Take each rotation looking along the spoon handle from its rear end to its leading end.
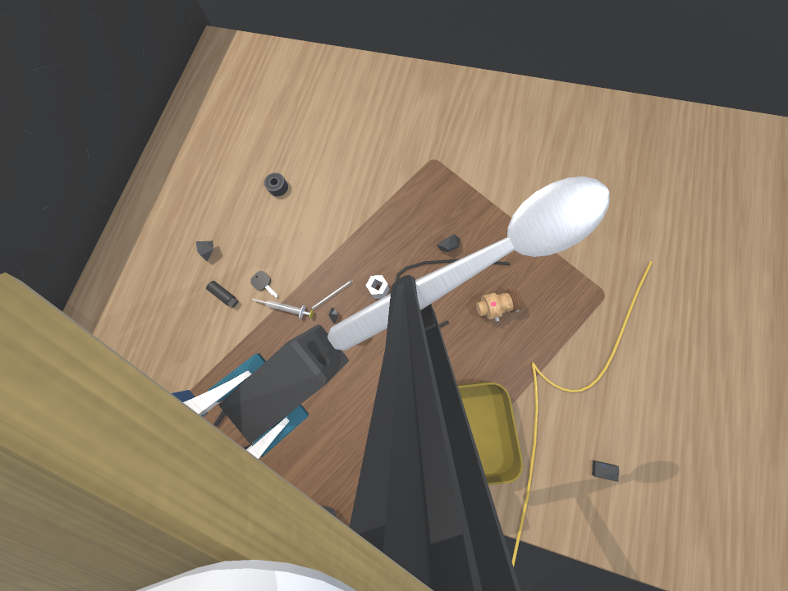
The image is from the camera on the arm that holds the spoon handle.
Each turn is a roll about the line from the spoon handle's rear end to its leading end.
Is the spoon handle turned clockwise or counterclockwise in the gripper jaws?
clockwise
